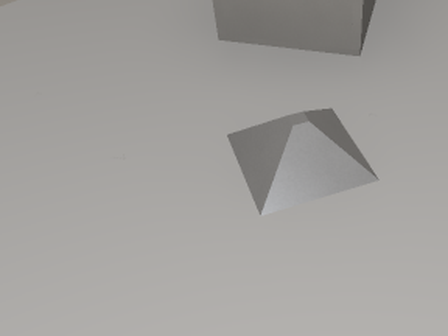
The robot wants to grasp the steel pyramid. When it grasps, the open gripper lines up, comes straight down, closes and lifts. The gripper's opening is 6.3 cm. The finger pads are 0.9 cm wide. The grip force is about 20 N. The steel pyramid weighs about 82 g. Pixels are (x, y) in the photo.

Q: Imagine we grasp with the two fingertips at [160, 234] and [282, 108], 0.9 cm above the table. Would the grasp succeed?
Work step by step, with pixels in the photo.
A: Way in: clear.
The fingers overlap it by 0.5 cm from their tips.
They meet a corner or a slope.
That's too steep for friction to hold.
Answer: No.
